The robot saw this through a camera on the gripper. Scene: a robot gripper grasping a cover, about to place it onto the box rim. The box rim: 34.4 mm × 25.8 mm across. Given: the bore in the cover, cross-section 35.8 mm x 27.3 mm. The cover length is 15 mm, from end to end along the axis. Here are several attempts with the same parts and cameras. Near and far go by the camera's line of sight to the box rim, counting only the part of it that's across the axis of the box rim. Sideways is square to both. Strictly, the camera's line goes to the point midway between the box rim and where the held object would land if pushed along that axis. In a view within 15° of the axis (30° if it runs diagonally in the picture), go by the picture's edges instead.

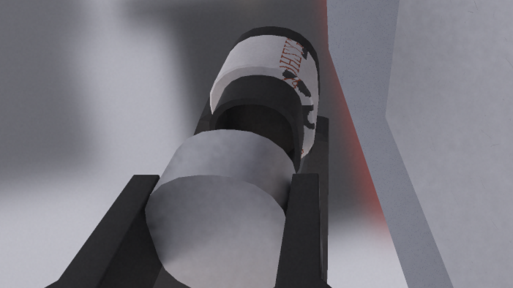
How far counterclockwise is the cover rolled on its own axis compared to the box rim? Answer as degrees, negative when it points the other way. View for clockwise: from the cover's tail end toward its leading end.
0

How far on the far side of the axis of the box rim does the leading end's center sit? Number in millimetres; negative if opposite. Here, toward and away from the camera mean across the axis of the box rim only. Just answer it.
-2.6

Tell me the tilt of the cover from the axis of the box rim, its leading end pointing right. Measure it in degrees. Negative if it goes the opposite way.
1

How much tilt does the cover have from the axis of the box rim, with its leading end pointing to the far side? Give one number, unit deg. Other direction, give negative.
1
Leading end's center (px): [238, 191]
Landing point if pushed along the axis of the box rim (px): [253, 138]
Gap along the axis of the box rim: 20.9 mm

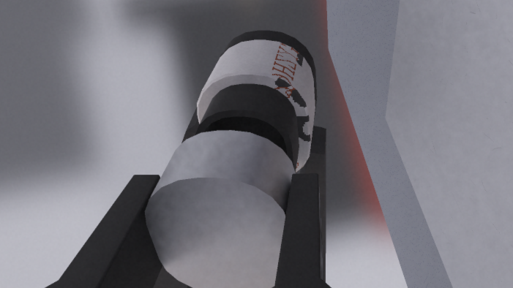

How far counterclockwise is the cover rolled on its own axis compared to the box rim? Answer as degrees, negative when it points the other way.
0

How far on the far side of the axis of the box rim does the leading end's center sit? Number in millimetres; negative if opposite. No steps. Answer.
0.0

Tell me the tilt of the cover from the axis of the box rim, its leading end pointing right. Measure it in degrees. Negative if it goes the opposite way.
0

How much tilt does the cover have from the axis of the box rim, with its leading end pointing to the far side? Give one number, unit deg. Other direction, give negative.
0
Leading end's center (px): [237, 190]
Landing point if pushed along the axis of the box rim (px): [246, 161]
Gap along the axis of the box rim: 11.0 mm

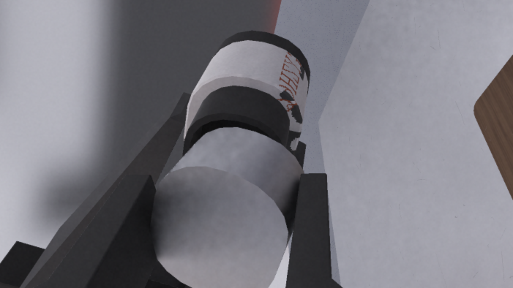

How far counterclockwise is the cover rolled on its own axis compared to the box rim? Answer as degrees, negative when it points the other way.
-2

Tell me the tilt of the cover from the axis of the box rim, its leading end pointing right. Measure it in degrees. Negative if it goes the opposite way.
12

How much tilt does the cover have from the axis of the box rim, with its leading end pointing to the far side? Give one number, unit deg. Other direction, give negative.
2
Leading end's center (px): [243, 192]
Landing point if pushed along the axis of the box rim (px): [250, 170]
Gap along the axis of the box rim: 8.1 mm
